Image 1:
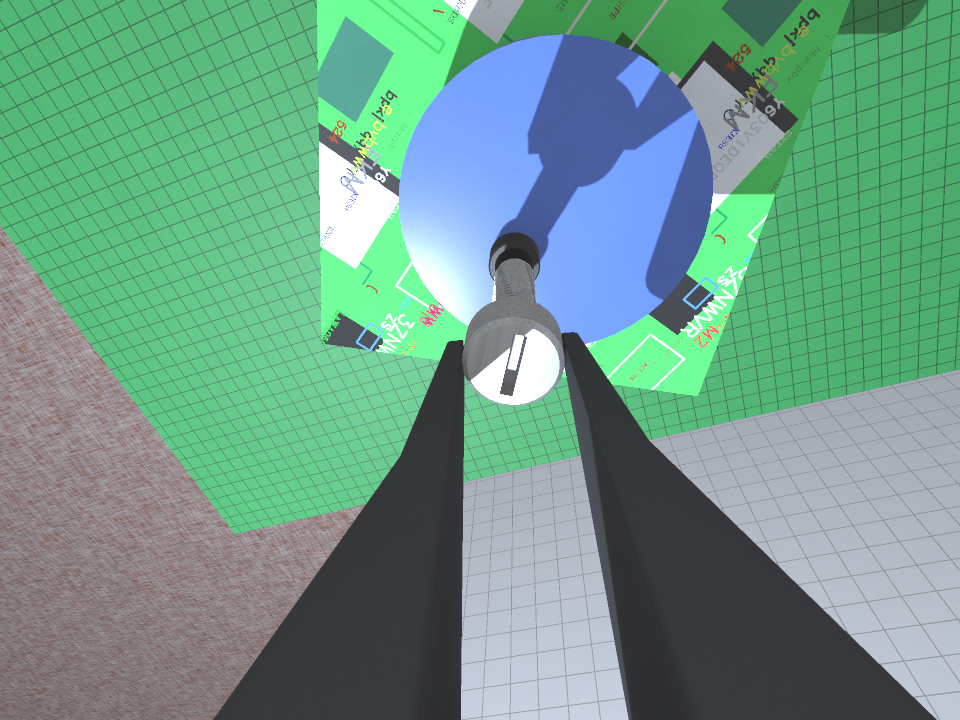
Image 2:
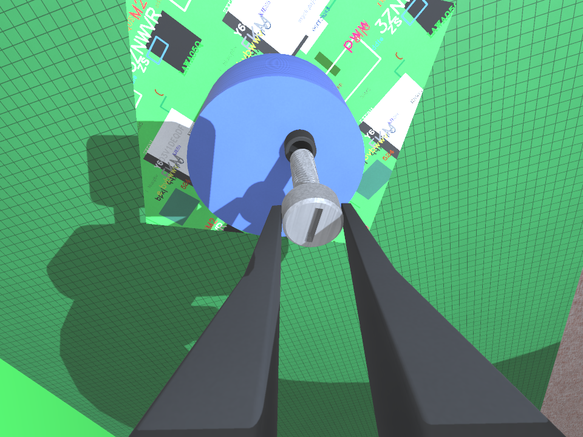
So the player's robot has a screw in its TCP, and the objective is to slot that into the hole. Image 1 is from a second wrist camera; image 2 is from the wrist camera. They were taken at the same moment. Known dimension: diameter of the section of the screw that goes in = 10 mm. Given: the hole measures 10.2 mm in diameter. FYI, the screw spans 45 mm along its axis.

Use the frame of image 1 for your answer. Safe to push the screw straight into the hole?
Yes. It's lined up and straight, so guide it straight in.
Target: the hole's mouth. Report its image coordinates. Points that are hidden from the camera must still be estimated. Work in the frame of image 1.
[514, 266]
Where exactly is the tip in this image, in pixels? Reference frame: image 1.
[514, 276]
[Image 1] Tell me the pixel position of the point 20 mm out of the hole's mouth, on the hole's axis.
[513, 297]
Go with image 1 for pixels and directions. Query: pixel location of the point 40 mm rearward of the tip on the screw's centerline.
[513, 353]
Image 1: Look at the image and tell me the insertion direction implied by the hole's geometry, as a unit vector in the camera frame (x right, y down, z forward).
[0.06, -0.50, 0.87]
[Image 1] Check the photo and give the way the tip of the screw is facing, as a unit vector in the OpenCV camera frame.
[0.06, -0.50, 0.87]
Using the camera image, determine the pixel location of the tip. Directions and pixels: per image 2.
[301, 159]
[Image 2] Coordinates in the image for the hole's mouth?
[300, 151]
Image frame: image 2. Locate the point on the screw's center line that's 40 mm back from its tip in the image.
[311, 216]
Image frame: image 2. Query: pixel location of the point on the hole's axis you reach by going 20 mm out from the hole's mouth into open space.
[304, 175]
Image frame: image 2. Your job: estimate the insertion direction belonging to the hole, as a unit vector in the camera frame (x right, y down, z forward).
[-0.06, -0.59, 0.81]
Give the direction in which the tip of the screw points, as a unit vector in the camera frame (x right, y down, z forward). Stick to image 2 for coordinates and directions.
[-0.06, -0.59, 0.81]
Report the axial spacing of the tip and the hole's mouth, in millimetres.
6.7 mm
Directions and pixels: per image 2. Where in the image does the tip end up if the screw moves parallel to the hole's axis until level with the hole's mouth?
[300, 152]
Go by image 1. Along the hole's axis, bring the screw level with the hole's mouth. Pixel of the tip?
[514, 266]
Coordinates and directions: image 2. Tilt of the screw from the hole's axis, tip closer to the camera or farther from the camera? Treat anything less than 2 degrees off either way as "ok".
ok
